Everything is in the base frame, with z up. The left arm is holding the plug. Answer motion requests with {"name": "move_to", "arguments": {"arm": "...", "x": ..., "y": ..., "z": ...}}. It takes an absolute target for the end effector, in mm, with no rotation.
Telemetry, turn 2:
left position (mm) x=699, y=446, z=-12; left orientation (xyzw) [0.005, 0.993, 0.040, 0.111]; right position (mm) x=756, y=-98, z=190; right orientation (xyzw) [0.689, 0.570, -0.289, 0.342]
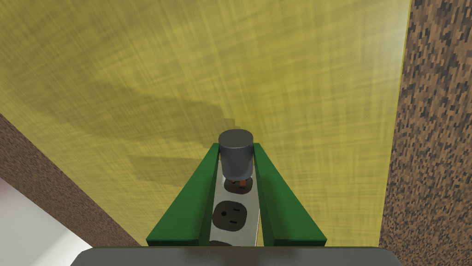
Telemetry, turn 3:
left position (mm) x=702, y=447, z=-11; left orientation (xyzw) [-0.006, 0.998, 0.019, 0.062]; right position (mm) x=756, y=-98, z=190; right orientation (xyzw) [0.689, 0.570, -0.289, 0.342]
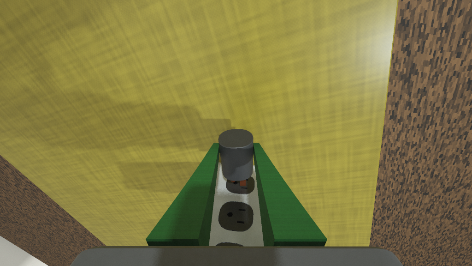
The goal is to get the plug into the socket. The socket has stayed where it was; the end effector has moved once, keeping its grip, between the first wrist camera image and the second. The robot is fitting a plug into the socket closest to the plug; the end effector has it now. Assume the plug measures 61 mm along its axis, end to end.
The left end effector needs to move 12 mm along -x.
{"name": "move_to", "arguments": {"arm": "left", "x": 690, "y": 447, "z": -11}}
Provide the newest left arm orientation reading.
[-0.006, 0.998, 0.019, 0.062]
